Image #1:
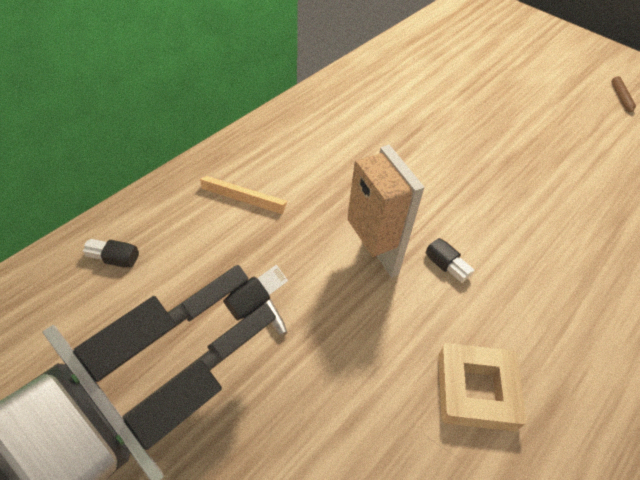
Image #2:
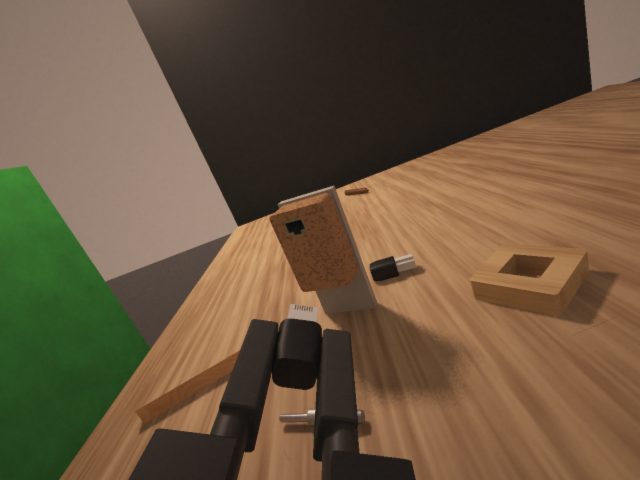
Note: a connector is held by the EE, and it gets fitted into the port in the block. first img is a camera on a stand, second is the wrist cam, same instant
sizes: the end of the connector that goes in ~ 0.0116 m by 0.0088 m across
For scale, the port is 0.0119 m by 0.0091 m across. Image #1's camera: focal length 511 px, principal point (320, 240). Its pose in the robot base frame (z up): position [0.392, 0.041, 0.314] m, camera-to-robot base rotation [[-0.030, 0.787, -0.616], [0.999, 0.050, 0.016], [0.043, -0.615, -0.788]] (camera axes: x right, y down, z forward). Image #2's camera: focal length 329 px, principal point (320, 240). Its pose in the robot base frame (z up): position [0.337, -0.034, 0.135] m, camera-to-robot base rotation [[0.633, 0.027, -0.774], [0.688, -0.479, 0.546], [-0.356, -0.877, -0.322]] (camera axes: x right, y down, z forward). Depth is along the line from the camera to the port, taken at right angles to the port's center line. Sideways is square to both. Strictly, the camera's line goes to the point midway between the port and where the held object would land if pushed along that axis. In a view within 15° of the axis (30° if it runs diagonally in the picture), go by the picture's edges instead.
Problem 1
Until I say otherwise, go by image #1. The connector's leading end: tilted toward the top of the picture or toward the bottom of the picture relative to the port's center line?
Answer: Up

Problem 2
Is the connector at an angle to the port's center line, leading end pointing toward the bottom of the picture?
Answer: No

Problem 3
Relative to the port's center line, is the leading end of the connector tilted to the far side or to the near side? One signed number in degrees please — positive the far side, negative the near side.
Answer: 9.4

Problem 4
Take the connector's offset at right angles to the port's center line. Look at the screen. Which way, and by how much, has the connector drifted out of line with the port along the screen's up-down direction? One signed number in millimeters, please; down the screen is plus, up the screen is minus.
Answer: +32.3 mm

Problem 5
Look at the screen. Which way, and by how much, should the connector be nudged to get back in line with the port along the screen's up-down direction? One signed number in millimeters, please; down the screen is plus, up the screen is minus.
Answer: -32.3 mm

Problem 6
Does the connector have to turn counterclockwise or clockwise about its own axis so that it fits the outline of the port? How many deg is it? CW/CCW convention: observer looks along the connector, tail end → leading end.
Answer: Counterclockwise, 28.8 degrees

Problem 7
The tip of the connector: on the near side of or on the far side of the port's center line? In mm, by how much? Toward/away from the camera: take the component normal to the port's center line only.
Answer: Near side, 2.9 mm

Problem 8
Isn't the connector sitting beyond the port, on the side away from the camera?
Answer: No
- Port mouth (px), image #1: (365, 187)
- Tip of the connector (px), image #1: (280, 273)
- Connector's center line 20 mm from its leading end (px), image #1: (254, 293)
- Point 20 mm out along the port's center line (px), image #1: (336, 196)
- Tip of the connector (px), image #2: (303, 311)
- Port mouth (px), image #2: (295, 226)
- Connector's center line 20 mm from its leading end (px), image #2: (299, 342)
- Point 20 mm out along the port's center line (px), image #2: (282, 240)
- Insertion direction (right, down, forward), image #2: [0.31, -0.44, 0.84]
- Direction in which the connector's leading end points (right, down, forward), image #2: [0.03, -0.37, 0.93]
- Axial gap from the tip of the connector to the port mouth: 70.4 mm
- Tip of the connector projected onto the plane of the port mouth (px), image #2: (344, 240)
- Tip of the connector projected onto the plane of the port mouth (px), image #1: (383, 235)
